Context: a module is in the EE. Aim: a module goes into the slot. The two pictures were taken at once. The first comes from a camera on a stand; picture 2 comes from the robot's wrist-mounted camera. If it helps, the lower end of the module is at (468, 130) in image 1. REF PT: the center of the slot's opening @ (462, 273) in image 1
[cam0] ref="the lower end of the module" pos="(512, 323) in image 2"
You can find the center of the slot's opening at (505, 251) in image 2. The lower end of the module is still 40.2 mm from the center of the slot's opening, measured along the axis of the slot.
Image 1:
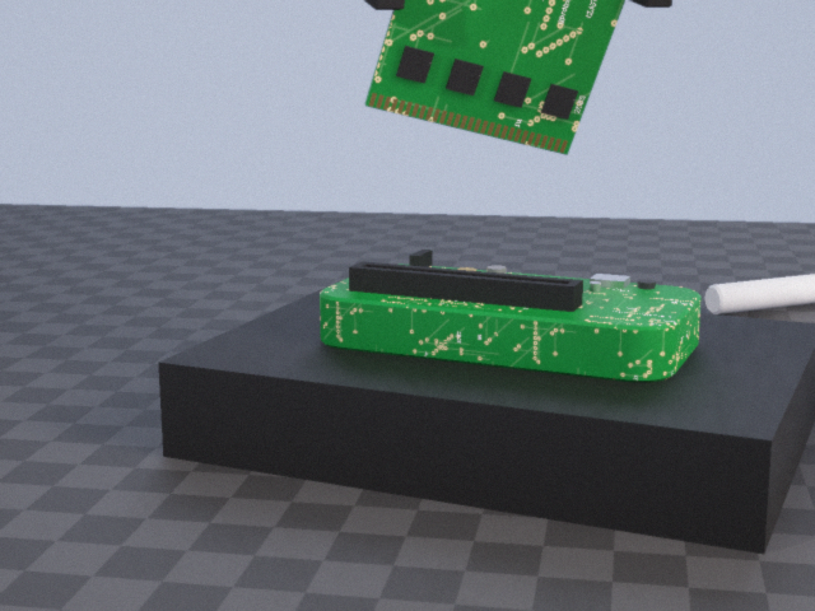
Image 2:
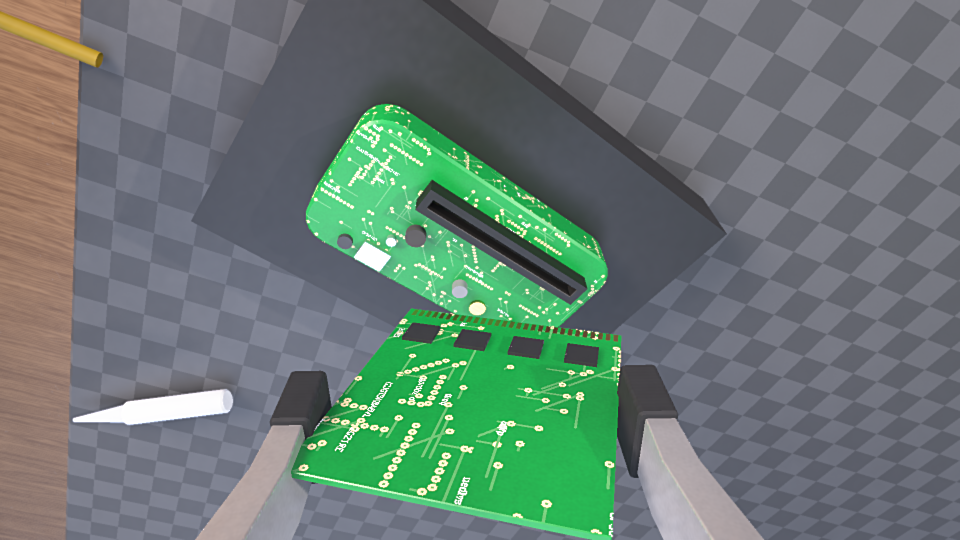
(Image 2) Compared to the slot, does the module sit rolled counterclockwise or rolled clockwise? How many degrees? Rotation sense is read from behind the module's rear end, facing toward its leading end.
counterclockwise, 37°
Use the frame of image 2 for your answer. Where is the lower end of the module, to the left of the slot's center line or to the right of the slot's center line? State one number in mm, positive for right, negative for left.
-0.2
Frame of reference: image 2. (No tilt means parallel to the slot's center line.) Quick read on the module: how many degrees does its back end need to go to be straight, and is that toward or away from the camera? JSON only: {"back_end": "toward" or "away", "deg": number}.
{"back_end": "away", "deg": 15}
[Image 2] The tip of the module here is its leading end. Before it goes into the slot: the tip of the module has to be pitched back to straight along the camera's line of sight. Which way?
Toward the lens
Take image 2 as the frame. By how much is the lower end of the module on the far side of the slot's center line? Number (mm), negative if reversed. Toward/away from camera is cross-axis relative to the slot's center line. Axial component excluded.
-2.9
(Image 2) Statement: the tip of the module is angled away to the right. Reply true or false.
true
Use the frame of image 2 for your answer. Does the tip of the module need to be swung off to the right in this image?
No.
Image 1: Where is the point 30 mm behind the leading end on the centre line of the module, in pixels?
(504, 24)
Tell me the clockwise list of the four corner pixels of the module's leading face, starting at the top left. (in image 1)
(367, 105), (562, 152), (564, 154), (368, 107)
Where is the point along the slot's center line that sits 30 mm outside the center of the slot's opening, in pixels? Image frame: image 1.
(463, 166)
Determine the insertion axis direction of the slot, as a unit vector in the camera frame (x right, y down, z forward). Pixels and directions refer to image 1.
[0.01, 0.97, 0.23]
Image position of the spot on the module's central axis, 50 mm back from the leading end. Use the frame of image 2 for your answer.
(465, 434)
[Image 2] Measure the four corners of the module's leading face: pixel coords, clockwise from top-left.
(414, 308), (617, 334), (617, 339), (414, 313)
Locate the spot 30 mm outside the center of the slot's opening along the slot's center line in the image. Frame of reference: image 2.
(511, 308)
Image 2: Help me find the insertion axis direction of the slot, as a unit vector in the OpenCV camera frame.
[-0.01, -0.59, 0.81]
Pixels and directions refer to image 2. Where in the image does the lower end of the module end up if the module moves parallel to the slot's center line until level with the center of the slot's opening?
(504, 244)
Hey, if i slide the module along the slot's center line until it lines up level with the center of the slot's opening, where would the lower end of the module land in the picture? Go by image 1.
(467, 275)
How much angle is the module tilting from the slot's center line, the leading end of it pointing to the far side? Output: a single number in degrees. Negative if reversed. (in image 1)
9
